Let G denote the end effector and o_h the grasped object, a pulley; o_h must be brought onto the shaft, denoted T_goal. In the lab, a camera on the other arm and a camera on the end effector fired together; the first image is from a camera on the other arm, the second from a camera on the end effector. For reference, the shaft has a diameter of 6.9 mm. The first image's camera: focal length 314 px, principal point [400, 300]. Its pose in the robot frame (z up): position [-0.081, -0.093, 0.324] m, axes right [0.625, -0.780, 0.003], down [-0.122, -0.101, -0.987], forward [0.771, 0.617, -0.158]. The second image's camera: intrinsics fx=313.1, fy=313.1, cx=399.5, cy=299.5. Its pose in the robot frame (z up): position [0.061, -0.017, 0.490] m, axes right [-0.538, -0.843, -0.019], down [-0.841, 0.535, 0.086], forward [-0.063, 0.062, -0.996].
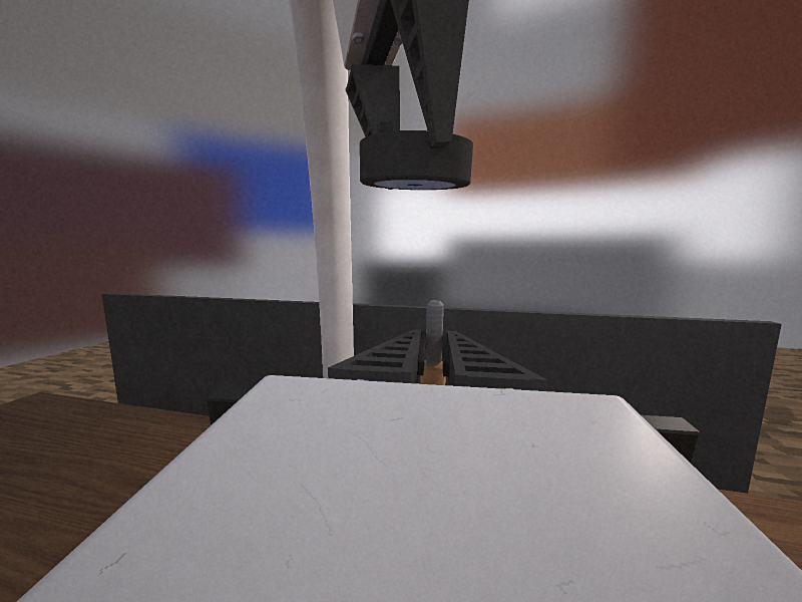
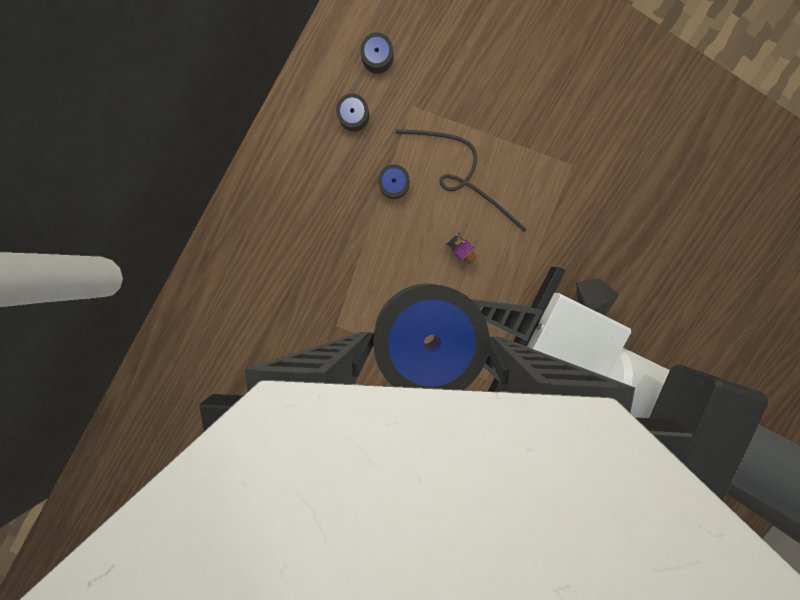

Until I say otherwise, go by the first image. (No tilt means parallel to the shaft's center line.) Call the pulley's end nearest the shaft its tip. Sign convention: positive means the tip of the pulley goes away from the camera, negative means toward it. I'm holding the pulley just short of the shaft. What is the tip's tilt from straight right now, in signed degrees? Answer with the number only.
2

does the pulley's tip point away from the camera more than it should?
yes
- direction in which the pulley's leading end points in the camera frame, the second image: [-0.07, -0.10, 0.99]
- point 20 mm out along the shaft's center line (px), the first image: [436, 251]
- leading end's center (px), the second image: [426, 335]
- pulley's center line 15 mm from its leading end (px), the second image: [432, 343]
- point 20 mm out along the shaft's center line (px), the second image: [455, 320]

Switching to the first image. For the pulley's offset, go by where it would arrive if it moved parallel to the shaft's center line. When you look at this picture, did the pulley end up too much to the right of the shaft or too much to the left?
left
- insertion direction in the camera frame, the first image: [-0.01, 0.98, 0.21]
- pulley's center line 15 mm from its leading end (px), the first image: [416, 146]
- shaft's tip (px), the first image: [435, 301]
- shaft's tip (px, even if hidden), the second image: [448, 314]

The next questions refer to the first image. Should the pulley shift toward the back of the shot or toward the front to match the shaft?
Toward the front

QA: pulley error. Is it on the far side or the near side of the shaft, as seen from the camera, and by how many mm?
Far side, 16.6 mm
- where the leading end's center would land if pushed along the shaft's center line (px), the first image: [413, 293]
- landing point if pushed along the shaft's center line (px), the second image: [417, 318]
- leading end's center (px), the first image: [414, 184]
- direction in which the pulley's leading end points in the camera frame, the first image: [-0.02, 0.97, 0.25]
